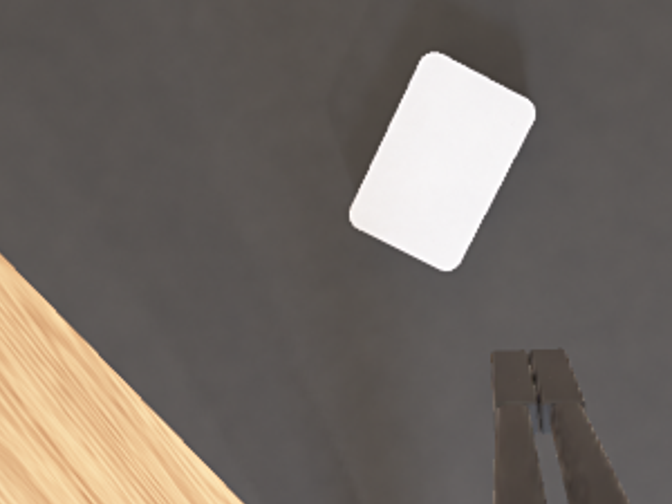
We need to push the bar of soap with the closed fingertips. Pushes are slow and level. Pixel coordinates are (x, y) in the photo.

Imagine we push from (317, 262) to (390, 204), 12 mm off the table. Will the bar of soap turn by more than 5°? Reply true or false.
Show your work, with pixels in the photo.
In the photo, it goes mostly right.
The center of mass is at (442, 163).
The push's line passes through the center of mass.
Pushing right, through the center of mass, slides it with almost no turn.
Answer: false
